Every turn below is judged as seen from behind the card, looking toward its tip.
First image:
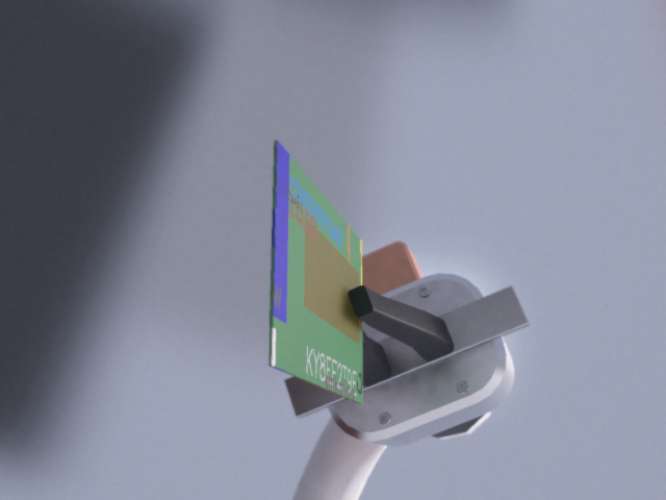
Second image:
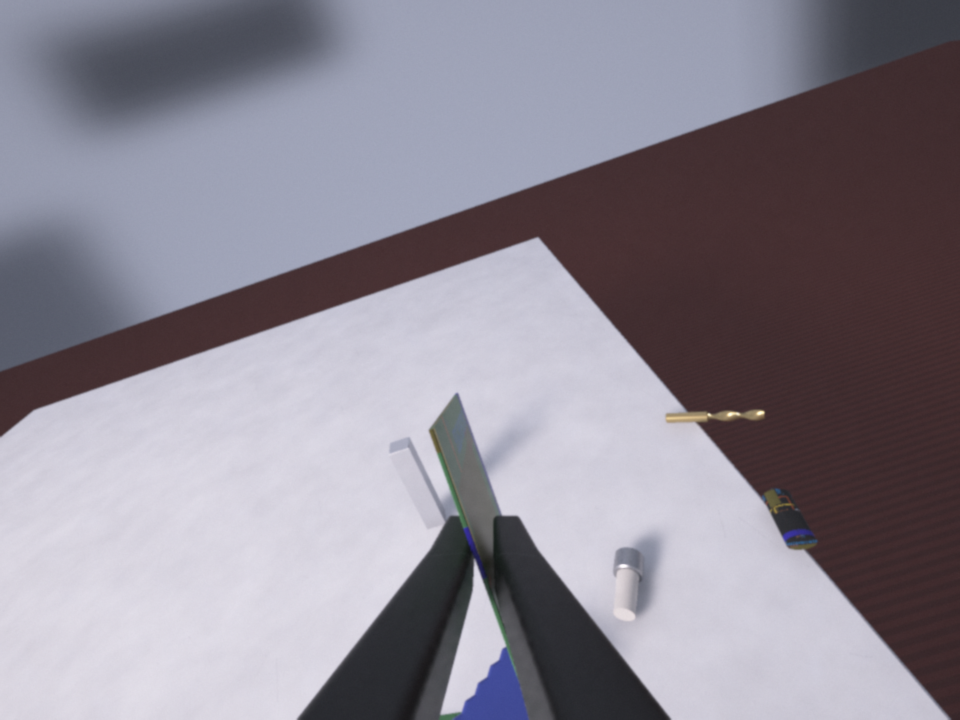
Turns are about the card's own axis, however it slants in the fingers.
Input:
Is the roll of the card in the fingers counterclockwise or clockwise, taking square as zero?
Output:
Counterclockwise
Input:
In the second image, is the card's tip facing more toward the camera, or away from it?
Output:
Away
